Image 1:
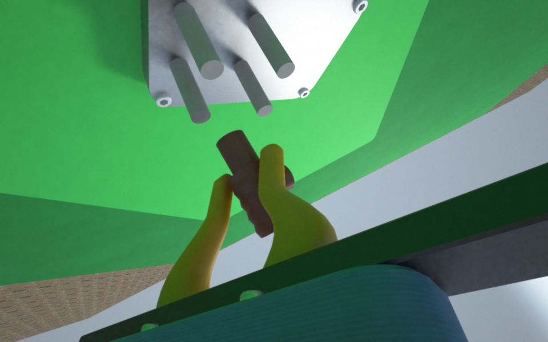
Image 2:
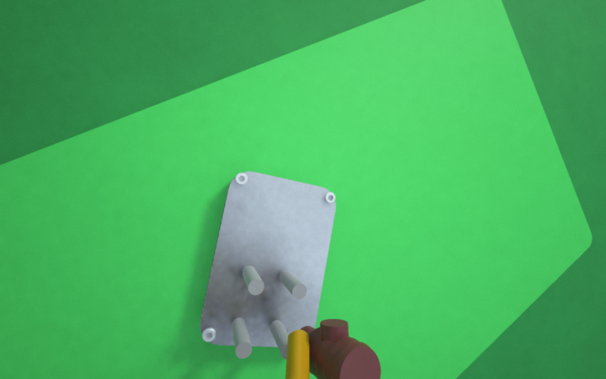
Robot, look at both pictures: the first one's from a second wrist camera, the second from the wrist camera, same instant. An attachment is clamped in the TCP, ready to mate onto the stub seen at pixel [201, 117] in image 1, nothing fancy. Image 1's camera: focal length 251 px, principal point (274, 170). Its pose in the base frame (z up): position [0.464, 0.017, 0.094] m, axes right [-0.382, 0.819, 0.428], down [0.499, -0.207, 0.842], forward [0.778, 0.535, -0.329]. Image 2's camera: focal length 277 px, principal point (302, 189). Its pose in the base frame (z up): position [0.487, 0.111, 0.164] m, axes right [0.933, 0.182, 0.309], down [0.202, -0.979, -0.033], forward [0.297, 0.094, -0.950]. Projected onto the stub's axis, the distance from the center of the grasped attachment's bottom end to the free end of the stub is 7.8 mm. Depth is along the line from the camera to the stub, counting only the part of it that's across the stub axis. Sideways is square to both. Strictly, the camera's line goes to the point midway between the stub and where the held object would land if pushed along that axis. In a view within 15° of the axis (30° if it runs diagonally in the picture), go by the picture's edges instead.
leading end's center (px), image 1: (229, 138)
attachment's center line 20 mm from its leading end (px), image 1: (255, 182)
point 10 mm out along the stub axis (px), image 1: (210, 139)
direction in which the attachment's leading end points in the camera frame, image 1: [-0.51, -0.85, 0.13]
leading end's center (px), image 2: (306, 339)
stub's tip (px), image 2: (288, 351)
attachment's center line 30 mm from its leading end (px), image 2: (346, 365)
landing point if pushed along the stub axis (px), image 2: (300, 332)
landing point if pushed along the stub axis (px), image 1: (222, 122)

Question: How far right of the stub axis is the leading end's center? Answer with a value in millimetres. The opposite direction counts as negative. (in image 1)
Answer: 6.3

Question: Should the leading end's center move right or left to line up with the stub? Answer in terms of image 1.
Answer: left

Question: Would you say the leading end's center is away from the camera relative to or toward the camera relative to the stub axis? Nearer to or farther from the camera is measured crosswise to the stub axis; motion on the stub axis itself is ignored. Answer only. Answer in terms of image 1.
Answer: away

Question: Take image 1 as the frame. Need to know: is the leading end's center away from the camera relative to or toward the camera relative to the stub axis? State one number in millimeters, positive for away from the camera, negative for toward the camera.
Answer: 7.8

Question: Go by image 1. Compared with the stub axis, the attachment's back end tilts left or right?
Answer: right

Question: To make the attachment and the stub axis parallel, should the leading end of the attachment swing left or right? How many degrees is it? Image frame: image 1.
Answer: right, 6°

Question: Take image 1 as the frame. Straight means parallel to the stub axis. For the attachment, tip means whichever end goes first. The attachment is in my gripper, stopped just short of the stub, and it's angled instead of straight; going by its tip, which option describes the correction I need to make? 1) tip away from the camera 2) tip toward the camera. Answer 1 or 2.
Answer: 1

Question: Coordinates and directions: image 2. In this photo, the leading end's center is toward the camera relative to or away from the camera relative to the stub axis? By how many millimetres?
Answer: toward, 4.2 mm

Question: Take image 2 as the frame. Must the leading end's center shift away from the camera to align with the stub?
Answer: yes

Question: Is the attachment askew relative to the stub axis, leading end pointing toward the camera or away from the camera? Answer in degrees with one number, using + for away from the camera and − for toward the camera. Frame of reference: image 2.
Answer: 3

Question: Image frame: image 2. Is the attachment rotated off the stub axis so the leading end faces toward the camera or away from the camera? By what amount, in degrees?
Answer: away, 3°
